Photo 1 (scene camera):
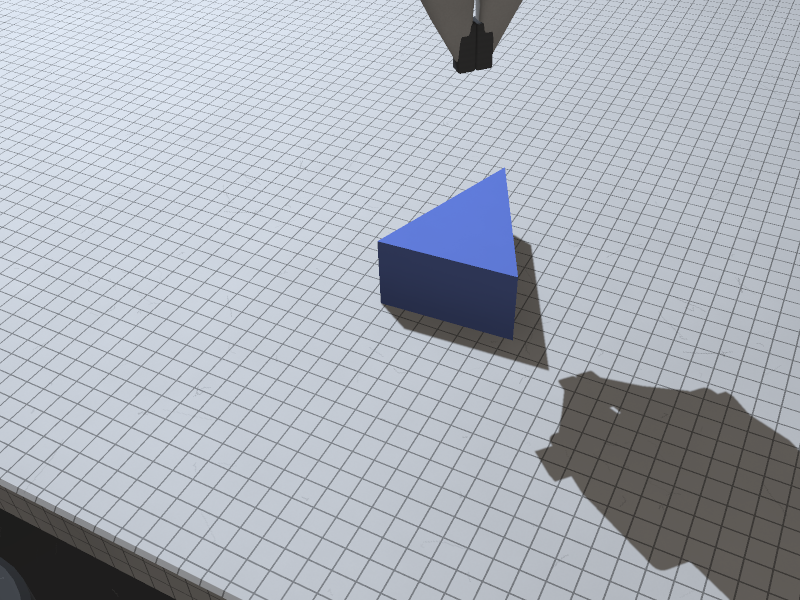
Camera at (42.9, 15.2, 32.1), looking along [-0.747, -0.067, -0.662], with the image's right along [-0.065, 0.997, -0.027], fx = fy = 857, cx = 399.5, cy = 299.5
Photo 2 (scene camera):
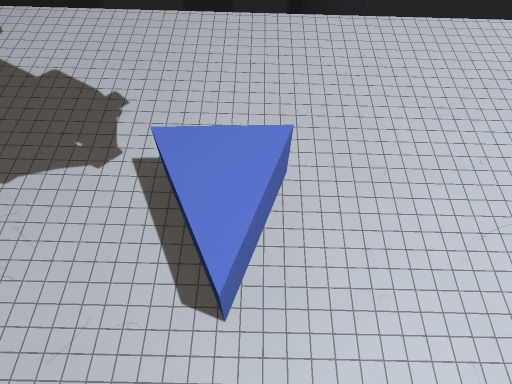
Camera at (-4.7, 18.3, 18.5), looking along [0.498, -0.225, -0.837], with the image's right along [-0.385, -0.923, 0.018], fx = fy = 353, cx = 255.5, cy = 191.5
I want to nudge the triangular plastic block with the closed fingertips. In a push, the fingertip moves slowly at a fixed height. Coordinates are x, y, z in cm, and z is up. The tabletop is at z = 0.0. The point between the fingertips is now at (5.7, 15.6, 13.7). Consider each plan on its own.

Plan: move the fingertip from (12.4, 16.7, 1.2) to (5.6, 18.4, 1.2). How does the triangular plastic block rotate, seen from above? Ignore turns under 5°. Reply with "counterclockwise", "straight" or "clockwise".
counterclockwise

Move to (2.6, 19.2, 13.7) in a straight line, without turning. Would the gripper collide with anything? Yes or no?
No

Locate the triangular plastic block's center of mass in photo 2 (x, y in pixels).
(224, 195)
